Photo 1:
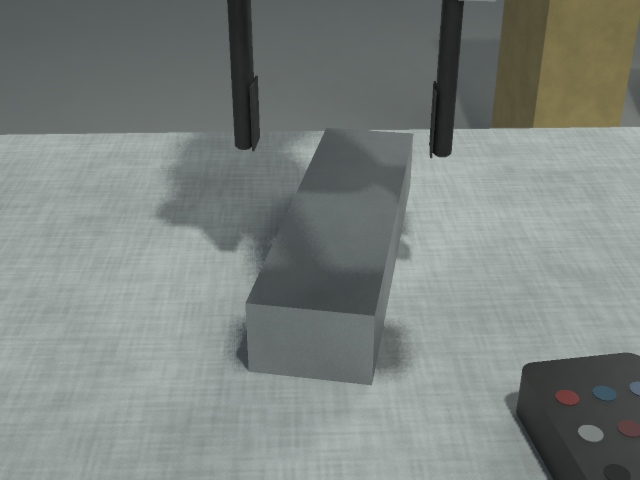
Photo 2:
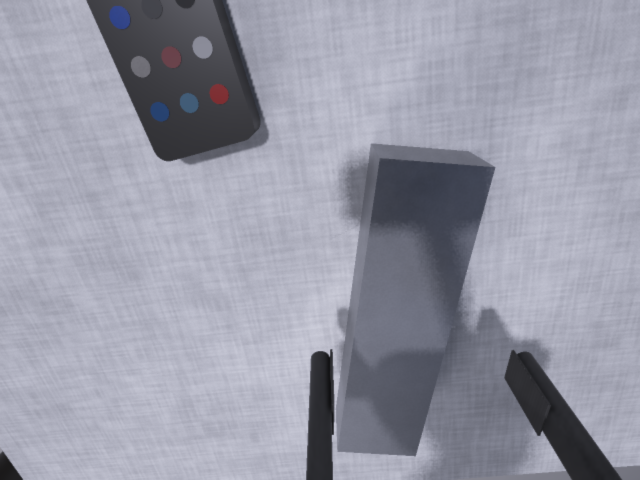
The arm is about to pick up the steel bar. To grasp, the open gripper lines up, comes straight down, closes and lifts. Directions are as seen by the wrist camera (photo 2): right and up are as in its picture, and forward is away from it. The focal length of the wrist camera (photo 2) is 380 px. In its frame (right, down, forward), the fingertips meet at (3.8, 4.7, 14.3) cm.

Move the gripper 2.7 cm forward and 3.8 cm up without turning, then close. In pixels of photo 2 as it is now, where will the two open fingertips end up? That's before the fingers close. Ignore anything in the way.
(329, 259) and (477, 259)

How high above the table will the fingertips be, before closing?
1.6 cm

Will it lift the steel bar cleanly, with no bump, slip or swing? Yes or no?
No

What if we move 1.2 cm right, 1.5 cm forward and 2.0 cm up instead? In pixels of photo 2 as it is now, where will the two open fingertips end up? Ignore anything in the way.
(361, 304) and (520, 305)

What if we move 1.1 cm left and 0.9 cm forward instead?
(305, 354) and (469, 355)
